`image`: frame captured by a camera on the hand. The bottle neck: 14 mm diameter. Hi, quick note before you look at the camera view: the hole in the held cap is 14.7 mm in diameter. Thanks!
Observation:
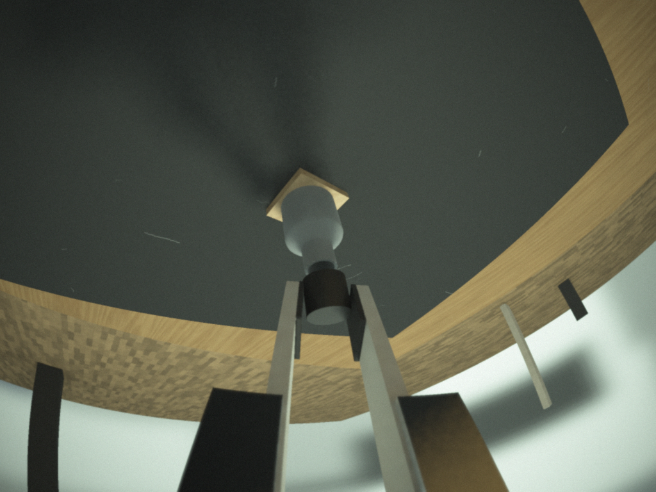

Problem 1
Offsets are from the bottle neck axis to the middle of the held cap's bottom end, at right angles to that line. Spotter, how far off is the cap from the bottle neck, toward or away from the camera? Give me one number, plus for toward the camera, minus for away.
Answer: +3.7 mm
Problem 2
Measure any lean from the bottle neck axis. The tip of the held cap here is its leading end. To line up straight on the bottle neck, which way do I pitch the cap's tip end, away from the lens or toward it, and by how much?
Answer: Away from the lens, 4°
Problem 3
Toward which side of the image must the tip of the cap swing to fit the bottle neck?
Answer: Left
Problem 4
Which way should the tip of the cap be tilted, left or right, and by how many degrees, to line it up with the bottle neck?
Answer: Left, 3 degrees
